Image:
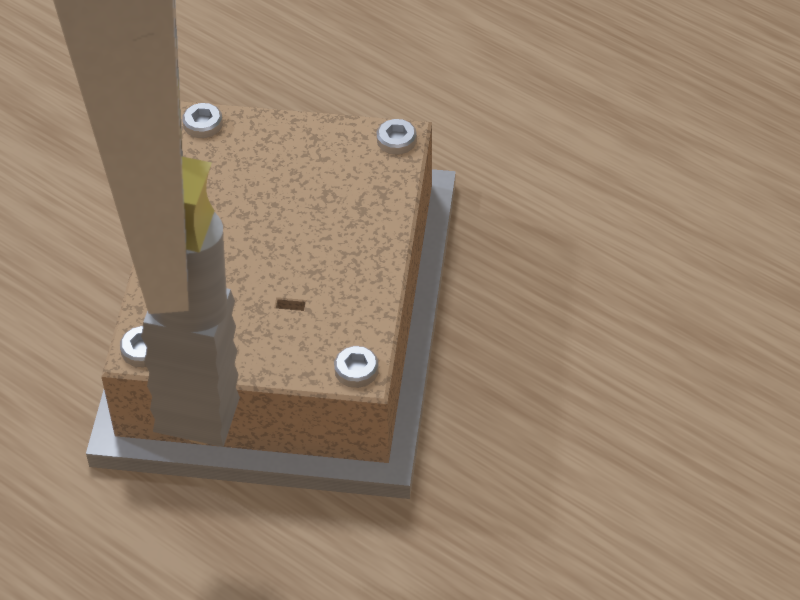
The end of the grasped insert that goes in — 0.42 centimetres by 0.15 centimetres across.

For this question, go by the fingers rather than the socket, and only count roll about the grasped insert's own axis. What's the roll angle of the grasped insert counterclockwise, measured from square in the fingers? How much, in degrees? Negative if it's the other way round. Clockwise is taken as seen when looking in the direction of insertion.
-18
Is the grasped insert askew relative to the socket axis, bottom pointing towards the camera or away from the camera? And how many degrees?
away, 3°
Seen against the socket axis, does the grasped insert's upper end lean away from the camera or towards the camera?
towards
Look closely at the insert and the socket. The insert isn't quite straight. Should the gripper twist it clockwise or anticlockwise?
anticlockwise
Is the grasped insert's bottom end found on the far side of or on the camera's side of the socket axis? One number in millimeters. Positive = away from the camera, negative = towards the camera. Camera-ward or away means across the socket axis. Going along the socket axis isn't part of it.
-24
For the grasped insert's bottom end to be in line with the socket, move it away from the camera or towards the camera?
away
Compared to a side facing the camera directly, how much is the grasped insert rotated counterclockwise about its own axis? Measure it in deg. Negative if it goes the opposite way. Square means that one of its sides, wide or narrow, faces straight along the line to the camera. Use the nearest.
-20
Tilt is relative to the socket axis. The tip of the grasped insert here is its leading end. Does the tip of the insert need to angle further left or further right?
Further right
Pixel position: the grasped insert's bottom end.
(198, 441)
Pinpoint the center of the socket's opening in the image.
(290, 304)
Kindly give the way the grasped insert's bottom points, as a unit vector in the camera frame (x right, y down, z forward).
[-0.04, 0.59, 0.81]
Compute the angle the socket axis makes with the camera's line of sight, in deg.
39°
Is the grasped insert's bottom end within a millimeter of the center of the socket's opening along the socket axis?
yes
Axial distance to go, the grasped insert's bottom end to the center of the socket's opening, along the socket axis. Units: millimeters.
0 mm
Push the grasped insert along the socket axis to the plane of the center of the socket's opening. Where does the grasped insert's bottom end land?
(199, 442)
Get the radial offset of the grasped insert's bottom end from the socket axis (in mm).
30 mm
